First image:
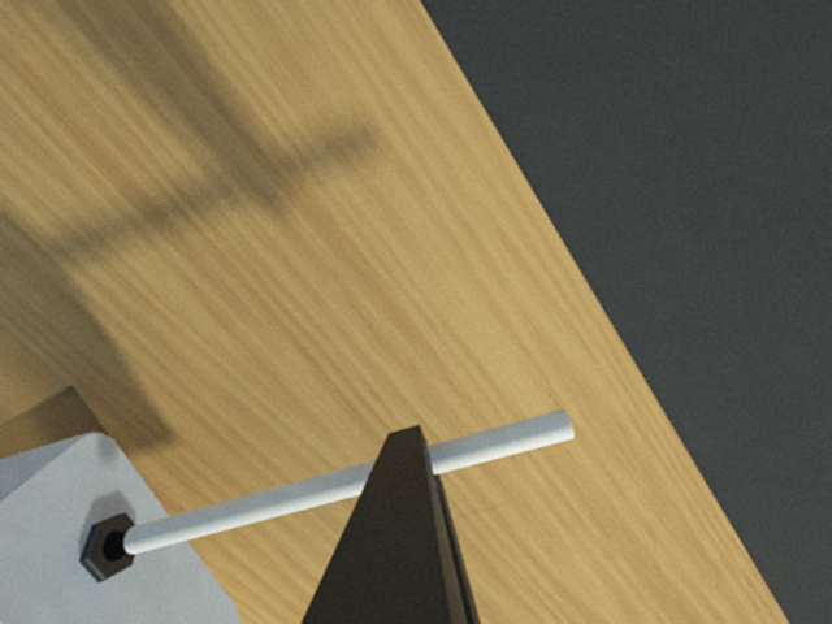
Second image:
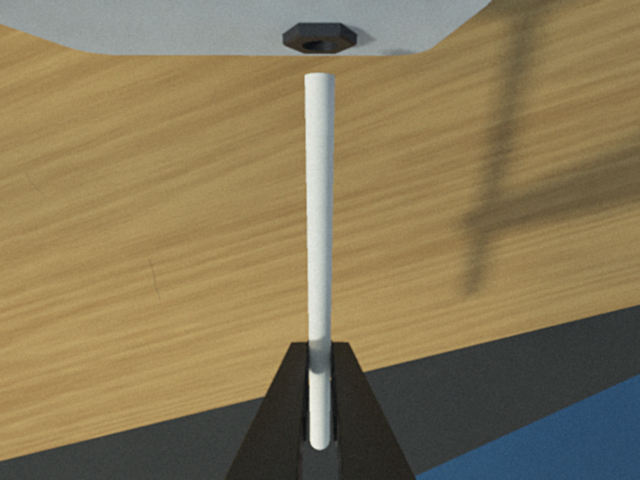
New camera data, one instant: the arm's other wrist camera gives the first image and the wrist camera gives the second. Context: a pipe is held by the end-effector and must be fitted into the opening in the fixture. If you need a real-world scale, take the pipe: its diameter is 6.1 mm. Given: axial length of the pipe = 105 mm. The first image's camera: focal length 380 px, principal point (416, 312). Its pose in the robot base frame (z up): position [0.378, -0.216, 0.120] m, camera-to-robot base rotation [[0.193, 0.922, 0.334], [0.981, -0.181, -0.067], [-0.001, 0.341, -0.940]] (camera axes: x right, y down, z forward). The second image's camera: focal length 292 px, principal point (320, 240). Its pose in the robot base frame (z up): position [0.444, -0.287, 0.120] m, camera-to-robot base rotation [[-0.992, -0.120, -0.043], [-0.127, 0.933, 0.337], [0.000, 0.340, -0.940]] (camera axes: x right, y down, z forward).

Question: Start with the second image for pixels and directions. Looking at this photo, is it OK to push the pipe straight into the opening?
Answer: Yes. It's lined up and straight, so slide it straight in.
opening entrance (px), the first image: (116, 544)
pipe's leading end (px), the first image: (135, 539)
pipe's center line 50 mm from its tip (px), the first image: (327, 487)
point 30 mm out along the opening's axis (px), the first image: (227, 515)
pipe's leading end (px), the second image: (320, 76)
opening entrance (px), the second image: (319, 46)
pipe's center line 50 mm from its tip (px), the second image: (320, 291)
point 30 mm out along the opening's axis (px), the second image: (319, 196)
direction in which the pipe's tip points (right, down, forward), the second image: [0.00, -0.94, -0.34]
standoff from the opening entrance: 5.2 mm
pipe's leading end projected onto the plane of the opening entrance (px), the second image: (320, 46)
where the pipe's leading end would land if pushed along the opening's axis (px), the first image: (116, 544)
